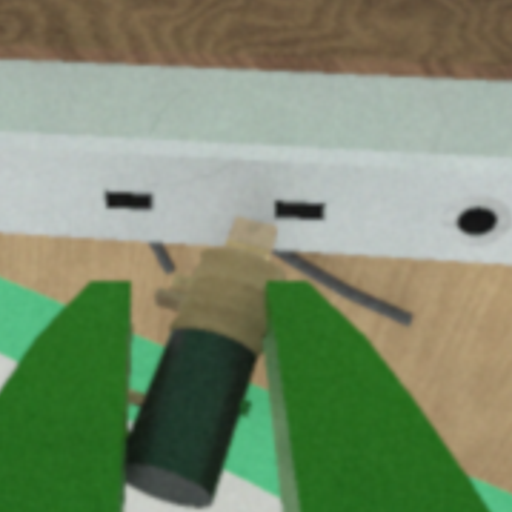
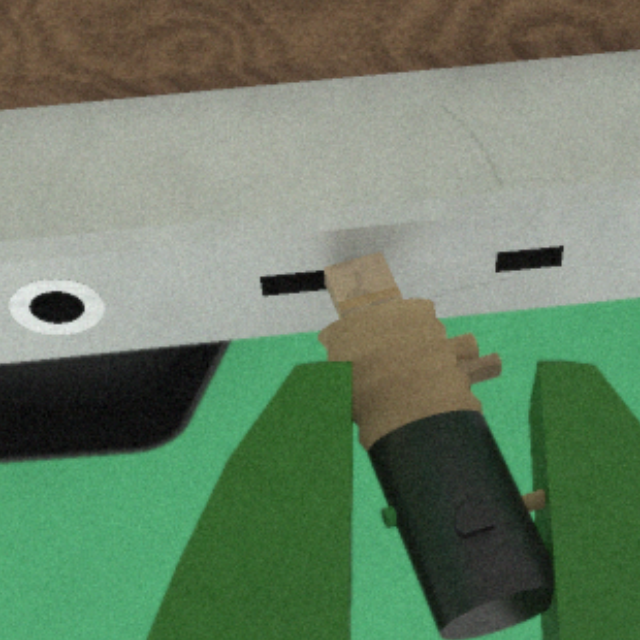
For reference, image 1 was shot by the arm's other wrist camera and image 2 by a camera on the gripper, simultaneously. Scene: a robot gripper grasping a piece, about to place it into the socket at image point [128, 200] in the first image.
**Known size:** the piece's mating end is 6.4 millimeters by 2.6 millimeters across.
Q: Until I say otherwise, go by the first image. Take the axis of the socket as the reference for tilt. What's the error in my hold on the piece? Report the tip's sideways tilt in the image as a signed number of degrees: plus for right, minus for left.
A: 13°
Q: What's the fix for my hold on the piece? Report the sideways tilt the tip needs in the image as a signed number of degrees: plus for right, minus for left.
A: -13°
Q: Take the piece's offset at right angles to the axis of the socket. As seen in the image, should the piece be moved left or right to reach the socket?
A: Left
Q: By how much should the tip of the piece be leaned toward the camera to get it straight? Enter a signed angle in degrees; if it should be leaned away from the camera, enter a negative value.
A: -3°
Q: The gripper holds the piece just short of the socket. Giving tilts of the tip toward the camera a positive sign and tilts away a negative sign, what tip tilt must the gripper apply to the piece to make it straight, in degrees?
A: -3°
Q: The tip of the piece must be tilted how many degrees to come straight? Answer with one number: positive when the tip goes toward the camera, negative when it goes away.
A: -3°
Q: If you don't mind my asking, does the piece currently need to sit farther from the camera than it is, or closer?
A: closer
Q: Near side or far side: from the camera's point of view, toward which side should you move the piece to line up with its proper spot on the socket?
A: Near side
